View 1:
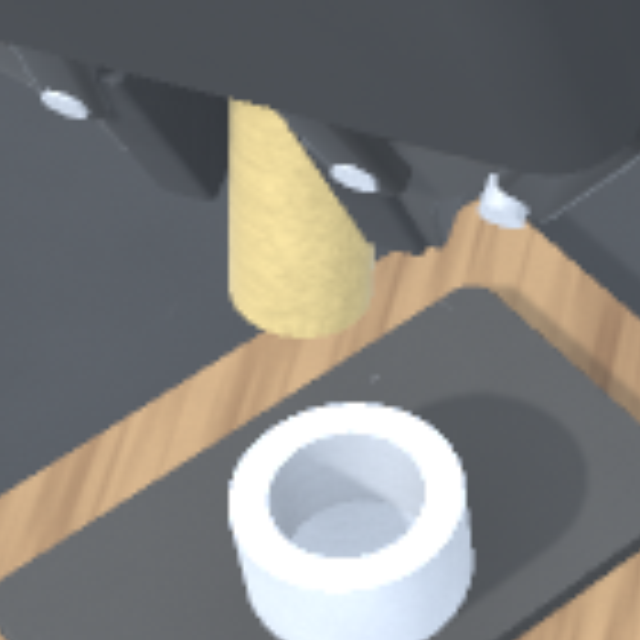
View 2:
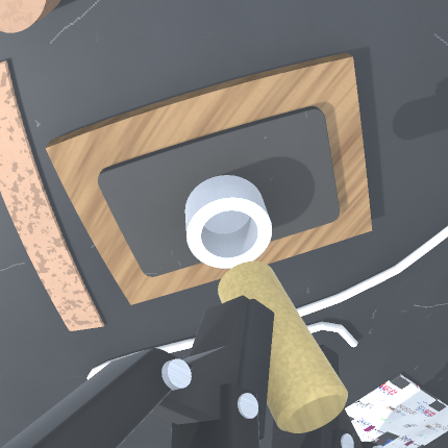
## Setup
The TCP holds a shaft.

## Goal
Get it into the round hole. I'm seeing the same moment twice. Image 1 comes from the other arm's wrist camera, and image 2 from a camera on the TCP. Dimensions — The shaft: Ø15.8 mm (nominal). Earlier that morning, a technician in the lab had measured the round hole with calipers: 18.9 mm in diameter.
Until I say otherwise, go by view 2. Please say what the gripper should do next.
Tilt the shaft's tail end 9° to the left, pivoting on its tip. Shift the shaft 1 mm to the left and 6 mm further from the camera. Then guide it straight in.
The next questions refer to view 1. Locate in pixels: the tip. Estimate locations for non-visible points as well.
[300, 295]
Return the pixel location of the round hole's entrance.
[346, 494]
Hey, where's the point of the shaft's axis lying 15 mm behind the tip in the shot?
[303, 195]
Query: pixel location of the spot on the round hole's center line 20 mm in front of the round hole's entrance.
[327, 389]
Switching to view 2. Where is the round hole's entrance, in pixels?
[229, 235]
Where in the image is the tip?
[245, 281]
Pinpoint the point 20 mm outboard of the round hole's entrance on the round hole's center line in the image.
[238, 275]
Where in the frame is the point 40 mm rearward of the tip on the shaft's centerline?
[310, 404]
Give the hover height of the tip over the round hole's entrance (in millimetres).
30 mm
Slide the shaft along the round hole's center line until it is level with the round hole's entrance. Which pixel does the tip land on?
[230, 219]
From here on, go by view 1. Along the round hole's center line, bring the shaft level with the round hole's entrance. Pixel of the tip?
[331, 458]
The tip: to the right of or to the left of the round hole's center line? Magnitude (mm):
Left, 1 mm
